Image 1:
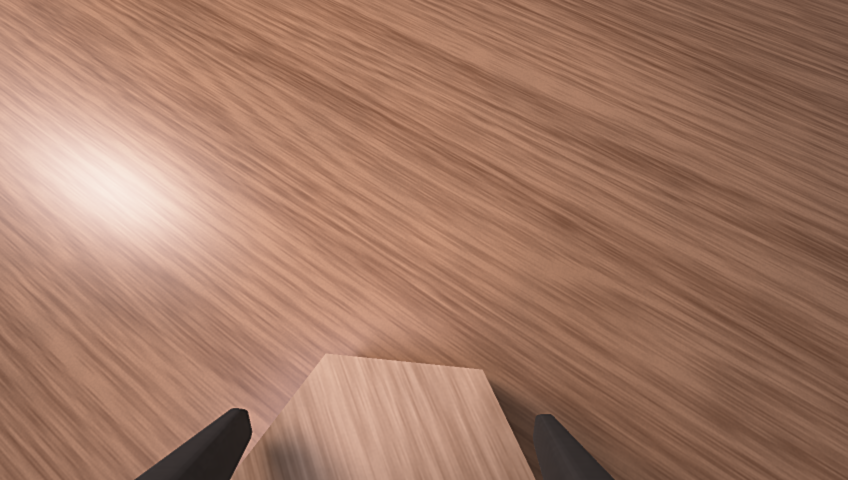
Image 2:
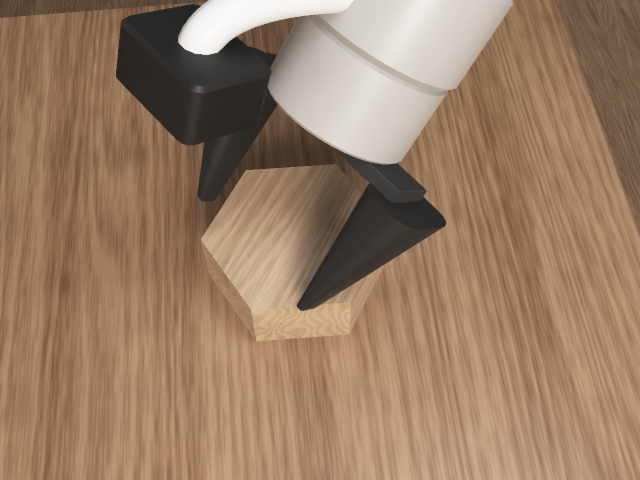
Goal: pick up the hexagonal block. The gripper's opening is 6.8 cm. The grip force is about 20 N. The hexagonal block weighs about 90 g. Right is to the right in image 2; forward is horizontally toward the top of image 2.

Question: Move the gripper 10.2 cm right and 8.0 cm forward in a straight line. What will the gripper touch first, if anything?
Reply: Nothing
